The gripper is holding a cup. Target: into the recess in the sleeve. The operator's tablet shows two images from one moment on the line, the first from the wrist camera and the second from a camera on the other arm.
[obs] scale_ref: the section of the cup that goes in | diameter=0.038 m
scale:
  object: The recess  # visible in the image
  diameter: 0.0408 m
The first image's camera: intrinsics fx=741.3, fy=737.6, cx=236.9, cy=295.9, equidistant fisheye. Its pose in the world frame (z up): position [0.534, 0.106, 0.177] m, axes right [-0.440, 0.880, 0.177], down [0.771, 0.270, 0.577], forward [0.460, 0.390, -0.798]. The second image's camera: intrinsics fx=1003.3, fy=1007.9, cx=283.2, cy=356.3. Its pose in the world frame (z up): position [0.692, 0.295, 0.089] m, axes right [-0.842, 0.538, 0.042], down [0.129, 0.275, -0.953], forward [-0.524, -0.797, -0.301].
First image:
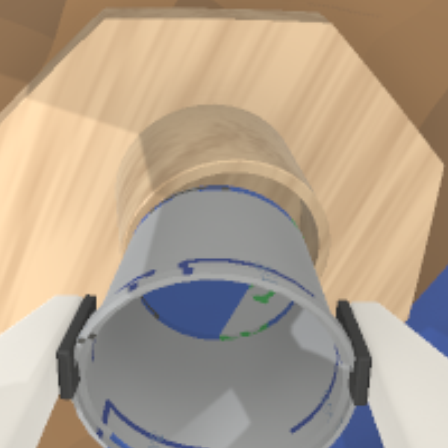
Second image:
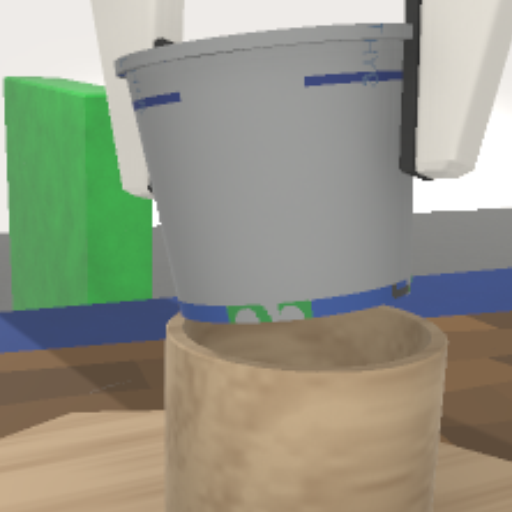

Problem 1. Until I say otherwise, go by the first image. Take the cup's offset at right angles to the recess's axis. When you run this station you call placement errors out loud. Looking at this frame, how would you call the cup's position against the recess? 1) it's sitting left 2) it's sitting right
1
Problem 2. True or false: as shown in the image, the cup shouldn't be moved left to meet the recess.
True
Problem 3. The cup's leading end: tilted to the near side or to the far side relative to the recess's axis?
far side
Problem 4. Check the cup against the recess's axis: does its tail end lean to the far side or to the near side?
near side
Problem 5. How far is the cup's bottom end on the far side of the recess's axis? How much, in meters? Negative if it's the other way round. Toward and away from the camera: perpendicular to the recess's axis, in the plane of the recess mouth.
-0.0014
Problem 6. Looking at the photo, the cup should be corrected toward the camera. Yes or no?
No
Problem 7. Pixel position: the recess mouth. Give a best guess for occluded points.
[228, 256]
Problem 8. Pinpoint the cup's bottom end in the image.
[217, 265]
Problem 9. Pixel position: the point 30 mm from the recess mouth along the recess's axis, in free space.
[255, 343]
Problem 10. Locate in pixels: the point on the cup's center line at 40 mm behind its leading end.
[213, 394]
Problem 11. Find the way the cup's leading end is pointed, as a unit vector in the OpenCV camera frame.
[0.00, -0.58, 0.82]
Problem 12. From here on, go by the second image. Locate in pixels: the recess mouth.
[306, 328]
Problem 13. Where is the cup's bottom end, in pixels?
[295, 300]
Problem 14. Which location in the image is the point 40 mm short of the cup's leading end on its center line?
[269, 48]
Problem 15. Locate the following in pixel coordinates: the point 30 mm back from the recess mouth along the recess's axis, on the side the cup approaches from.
[316, 142]
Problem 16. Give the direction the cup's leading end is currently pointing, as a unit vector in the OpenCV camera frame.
[0.10, 0.97, 0.20]
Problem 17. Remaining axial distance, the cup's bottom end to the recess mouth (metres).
0.0041 m
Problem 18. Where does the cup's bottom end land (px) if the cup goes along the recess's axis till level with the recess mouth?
[294, 324]
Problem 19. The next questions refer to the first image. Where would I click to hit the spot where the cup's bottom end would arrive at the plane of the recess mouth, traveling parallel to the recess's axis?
[214, 255]
